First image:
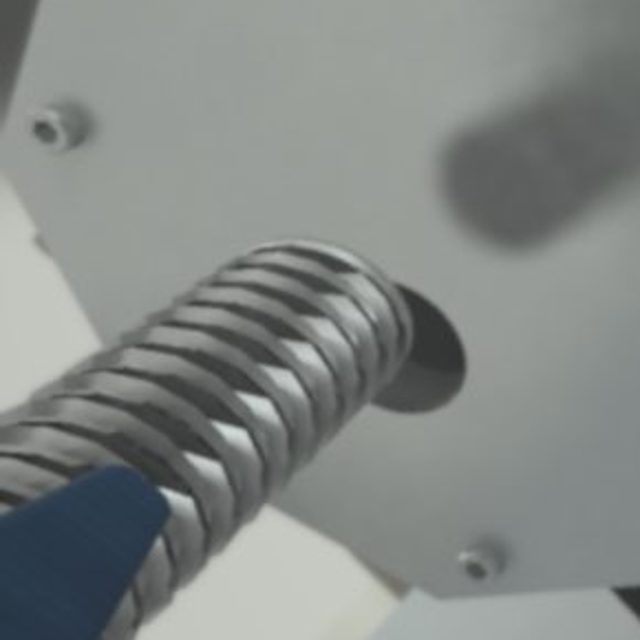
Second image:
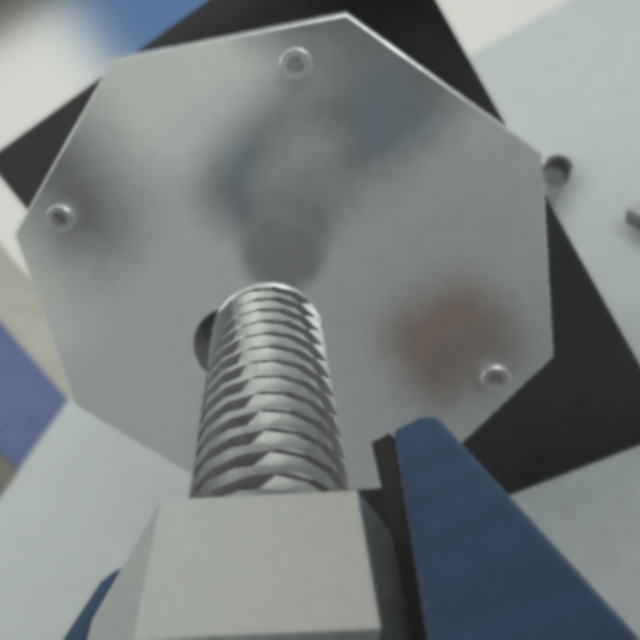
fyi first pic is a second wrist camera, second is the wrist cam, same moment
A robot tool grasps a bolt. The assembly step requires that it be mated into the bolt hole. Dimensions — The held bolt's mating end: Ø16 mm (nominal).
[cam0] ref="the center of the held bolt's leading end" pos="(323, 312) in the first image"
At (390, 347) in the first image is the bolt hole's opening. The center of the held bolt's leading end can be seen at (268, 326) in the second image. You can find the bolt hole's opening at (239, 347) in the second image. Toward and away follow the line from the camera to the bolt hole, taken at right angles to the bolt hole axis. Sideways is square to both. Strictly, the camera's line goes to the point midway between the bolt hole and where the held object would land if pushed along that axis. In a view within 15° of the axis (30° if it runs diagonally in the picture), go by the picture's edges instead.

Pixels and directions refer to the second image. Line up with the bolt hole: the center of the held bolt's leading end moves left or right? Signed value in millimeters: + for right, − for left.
-3.6
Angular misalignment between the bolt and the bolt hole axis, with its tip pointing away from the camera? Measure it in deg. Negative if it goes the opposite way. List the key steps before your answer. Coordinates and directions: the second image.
If it were straight, the bolt would be seen about 34° from end-on
It's seen about 35° from end-on
Its rear end leans 35 - 34 = 1° away from the camera, so its tip points toward the camera
=> -1
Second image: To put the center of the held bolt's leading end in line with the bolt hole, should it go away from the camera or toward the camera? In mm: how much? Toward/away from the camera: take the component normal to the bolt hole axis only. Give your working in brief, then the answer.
The second image: tip at (268, 326), bolt hole at (239, 347)
The first image: tip at (323, 312), bolt hole at (390, 347)
Let g be the gap along the axis, d the offset away from the second image's camera, and s the offset to the right in the second image
s ≈ 3.6 mm
In the second image it looks -3.7 mm out along the axis: 0.59 g + 0.81 d - 0.02 s = -3.7
In the first image it looks -5.8 mm across the axis (down is positive): 0.66 d + 0.75 s = -5.8
Solving: g = 11.5 mm, d = -12.9 mm
=> Away, 12.9 mm
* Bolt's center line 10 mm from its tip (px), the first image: (230, 389)
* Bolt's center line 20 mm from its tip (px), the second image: (268, 432)
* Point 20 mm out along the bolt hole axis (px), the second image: (219, 434)
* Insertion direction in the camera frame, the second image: [0.10, -0.32, 0.94]
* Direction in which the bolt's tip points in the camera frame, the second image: [0.00, -0.34, 0.94]
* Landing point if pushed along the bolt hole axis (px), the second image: (274, 286)
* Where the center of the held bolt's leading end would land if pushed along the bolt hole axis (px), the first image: (420, 245)
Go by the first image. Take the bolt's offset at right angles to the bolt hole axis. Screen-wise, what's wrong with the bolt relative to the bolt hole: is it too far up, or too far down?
It's too far up on the screen.
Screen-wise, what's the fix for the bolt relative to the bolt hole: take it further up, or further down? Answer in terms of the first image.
Take it further down on the screen.
